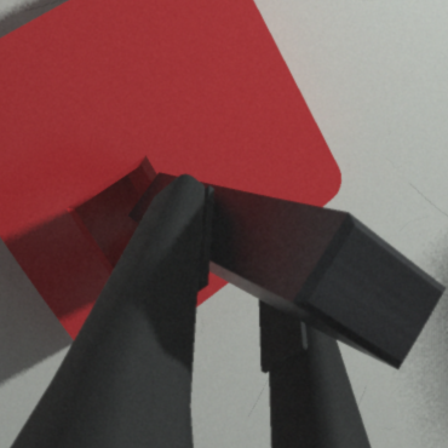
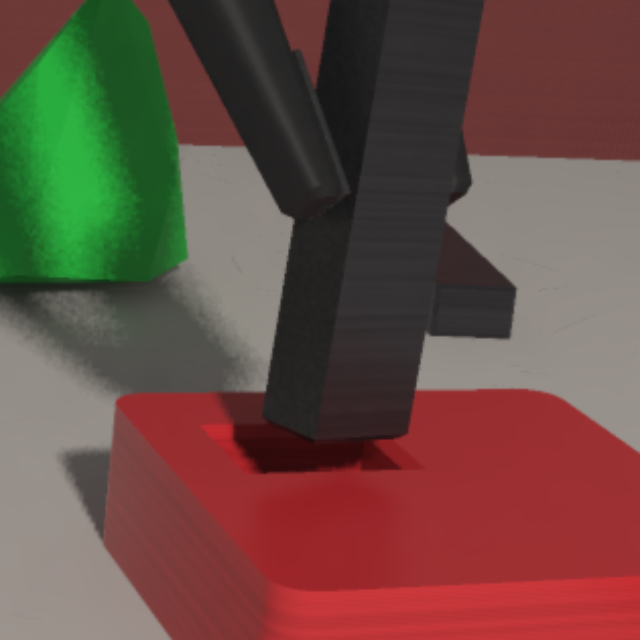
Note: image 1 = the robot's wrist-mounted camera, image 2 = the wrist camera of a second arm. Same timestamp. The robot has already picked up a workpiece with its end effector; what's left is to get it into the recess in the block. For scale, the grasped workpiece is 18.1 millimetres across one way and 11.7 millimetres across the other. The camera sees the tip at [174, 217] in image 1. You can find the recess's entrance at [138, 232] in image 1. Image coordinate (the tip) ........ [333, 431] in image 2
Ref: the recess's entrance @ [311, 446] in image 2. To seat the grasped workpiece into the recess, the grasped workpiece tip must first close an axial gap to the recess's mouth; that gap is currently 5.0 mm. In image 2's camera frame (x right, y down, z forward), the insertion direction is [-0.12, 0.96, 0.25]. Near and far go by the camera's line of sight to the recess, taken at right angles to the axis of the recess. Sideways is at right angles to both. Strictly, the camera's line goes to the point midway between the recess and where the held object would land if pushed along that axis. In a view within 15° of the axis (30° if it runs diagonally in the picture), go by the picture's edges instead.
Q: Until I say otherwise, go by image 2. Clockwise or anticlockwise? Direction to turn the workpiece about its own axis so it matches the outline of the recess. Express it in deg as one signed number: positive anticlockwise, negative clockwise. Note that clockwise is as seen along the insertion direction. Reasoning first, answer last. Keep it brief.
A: Across its tip, its midline runs from [292, 434] to [374, 429]
Matched to the recess, that would run from [281, 428] to [385, 435]
So it's rolled about 21° anticlockwise
=> -21
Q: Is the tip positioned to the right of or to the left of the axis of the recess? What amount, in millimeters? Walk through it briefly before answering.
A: Tip at [333, 431], recess at [311, 446]
Gap along the axis ≈ 5.0 mm
Pushed straight in, it lands at [330, 464]
Its miss has a component of 20.5 px to the right
Scale that way ≈ 6.88 px/mm
Offset = 20.5 / 6.88 = 3.0 mm
=> 3.0 mm right
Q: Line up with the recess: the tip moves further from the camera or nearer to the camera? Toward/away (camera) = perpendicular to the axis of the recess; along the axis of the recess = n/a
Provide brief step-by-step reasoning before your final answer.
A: Image 2: tip at [333, 431], recess at [311, 446]
Image 1: tip at [174, 217], recess at [138, 232]
Let g be the gap along the axis, d the offset away from image 2's camera, and s the offset to the right in image 2
s ≈ 3.0 mm
In image 2 it looks 2.5 mm out along the axis: 0.95 g + 0.32 d = 2.5
In image 1 it looks 5.0 mm out along the axis: 0.37 g - 0.69 d - 0.62 s = 5.0
Solving: g = 5.1 mm, d = -7.2 mm
=> Further
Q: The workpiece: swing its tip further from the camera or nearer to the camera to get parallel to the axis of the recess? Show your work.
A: If it were straight, the workpiece would be seen about 72° from end-on
It's seen about 76° from end-on
Its rear end leans 76 - 72 = 4° further from the camera, so its tip points nearer to the camera
=> Further
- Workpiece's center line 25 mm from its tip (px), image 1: [215, 234]
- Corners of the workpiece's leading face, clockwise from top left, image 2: [270, 424], [352, 419], [397, 438], [314, 444]
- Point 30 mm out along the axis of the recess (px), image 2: [333, 249]
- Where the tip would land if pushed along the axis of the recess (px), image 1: [166, 213]
